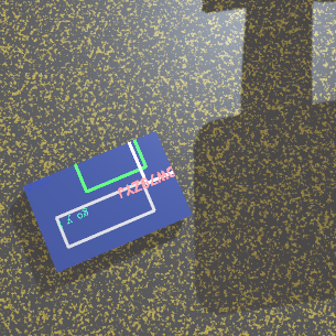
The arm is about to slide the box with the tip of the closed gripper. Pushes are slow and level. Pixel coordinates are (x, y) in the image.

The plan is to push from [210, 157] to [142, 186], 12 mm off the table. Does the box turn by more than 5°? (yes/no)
no
